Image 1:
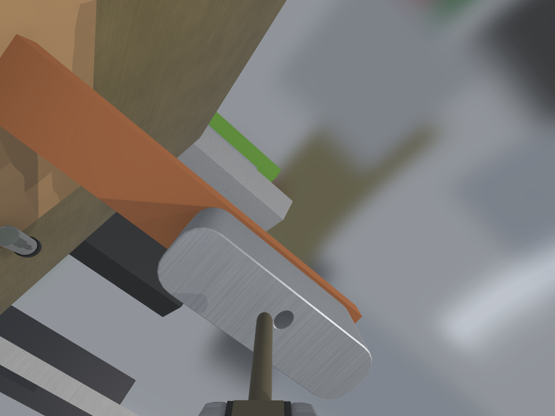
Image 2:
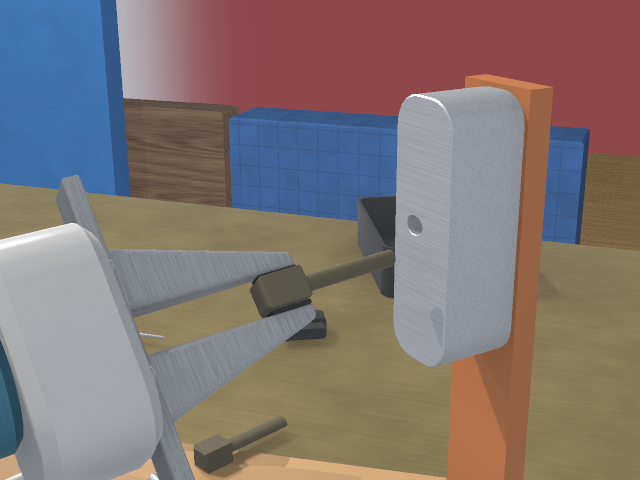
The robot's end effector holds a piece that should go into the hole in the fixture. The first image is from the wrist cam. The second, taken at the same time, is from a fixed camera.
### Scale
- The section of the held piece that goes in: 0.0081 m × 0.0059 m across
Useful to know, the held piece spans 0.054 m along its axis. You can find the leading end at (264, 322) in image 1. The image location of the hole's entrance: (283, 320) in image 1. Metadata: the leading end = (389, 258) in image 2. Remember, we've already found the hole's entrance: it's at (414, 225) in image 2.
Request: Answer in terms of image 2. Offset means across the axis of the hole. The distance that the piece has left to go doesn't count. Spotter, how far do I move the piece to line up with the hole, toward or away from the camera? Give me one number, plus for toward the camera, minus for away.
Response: +4.0 mm

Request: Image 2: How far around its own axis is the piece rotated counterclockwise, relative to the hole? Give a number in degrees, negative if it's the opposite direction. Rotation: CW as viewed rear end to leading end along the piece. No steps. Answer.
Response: 41

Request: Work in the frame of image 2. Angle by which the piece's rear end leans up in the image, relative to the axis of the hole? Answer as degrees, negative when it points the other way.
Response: -4

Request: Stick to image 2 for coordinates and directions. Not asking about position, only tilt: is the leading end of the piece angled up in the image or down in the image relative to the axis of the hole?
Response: Up

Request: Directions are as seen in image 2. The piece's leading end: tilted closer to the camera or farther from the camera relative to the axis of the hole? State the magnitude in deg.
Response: 0°
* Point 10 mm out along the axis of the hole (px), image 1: (286, 336)
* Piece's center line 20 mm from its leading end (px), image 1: (262, 363)
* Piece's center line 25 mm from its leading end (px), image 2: (331, 275)
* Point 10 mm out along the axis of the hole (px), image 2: (391, 229)
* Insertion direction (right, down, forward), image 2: [0.86, -0.17, 0.48]
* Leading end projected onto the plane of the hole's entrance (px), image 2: (413, 252)
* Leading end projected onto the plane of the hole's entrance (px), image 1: (263, 305)

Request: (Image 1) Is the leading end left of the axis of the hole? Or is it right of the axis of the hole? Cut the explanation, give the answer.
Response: Left

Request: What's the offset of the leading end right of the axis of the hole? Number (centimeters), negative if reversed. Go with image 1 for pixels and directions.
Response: -0.73
